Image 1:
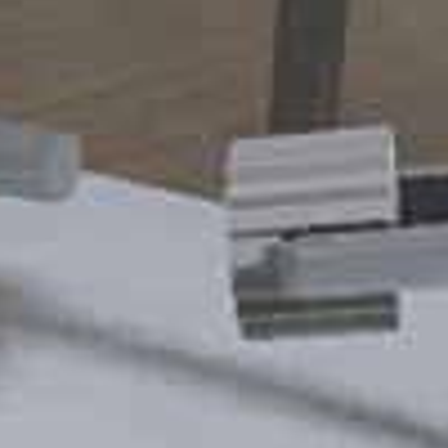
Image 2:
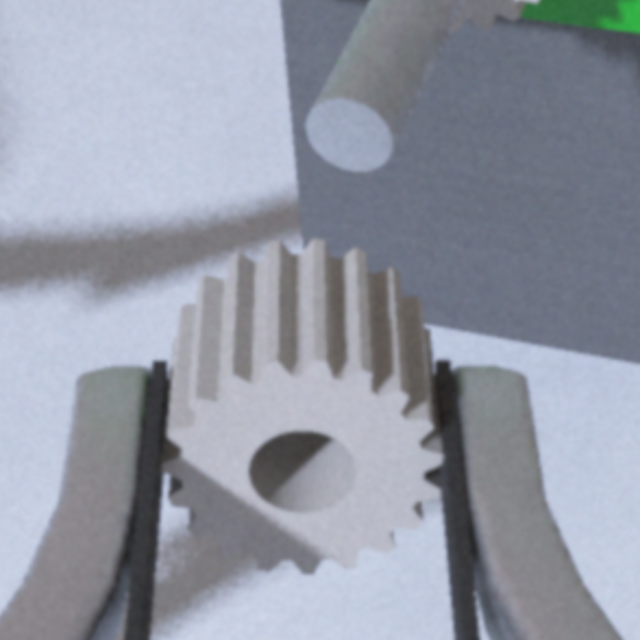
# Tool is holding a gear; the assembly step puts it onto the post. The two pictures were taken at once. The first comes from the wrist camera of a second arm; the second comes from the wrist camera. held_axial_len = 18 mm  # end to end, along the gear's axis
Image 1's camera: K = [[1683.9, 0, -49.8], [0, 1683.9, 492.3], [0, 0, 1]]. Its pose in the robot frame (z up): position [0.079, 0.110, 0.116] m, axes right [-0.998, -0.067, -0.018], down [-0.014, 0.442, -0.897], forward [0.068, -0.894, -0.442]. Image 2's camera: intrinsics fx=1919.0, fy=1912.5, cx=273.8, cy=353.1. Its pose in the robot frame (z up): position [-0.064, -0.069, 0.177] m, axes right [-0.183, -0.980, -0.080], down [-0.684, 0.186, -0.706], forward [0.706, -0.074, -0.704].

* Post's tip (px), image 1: (63, 168)
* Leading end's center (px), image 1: (239, 242)
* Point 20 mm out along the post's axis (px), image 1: (211, 192)
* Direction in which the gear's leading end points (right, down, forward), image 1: [-0.96, 0.04, 0.29]
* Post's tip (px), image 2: (349, 135)
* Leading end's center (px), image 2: (302, 346)
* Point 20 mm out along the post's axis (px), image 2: (280, 270)
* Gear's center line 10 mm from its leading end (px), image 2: (302, 414)
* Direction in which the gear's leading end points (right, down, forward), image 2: [0.01, -0.60, 0.80]
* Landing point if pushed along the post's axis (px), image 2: (377, 189)
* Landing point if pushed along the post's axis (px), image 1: (73, 213)

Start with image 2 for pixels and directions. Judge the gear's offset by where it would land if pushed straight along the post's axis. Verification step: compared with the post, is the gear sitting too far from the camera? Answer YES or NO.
YES

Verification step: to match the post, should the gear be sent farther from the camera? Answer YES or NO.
NO

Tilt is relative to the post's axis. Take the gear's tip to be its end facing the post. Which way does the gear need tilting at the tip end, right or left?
Right

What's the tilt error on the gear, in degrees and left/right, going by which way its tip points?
15° left

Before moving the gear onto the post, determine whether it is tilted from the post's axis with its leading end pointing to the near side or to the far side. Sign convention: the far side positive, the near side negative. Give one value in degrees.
16

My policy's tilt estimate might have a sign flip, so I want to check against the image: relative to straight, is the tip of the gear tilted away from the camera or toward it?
The tip is tilted away from the camera.

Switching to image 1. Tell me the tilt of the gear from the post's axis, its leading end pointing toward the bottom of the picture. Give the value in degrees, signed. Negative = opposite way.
14

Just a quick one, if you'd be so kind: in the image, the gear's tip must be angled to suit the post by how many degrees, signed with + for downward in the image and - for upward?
-14°
